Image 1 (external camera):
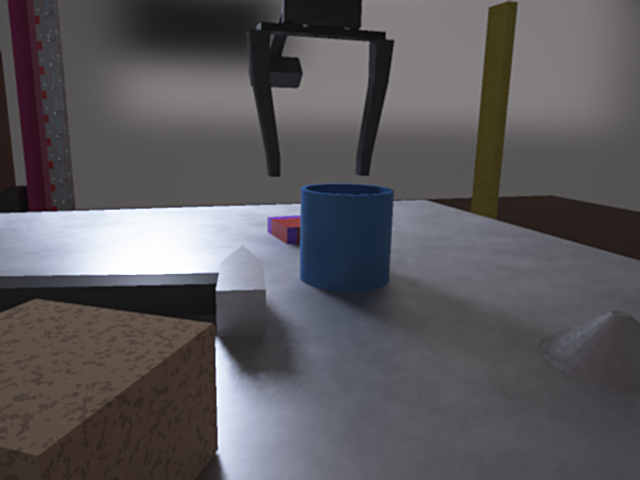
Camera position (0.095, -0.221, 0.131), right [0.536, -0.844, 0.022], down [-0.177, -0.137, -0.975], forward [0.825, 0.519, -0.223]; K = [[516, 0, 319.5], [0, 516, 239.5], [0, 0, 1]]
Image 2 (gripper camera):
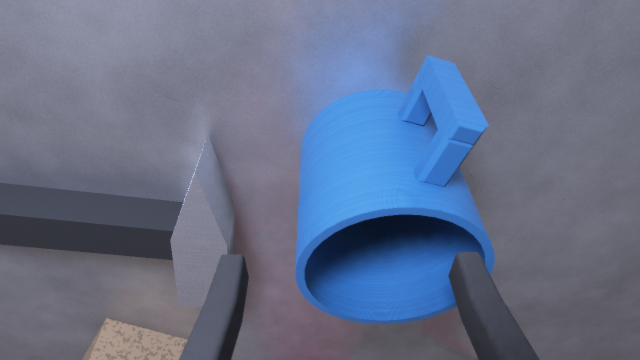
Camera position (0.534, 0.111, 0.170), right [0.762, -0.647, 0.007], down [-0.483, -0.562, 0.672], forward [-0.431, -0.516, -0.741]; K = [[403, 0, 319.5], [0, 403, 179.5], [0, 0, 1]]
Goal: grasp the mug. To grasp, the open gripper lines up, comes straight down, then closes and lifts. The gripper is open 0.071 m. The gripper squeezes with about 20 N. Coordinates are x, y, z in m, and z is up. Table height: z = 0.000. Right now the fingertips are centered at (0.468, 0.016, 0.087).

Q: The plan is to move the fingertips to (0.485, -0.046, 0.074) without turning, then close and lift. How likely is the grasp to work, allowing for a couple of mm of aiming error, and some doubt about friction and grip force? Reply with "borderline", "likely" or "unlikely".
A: borderline

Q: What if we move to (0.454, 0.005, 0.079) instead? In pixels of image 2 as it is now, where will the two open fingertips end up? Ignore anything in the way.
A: (246, 277) and (428, 275)

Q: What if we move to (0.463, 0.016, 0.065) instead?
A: (246, 225) and (428, 223)

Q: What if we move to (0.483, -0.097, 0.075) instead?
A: (439, 339) and (582, 337)

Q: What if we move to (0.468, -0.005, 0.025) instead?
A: (294, 181) and (441, 180)
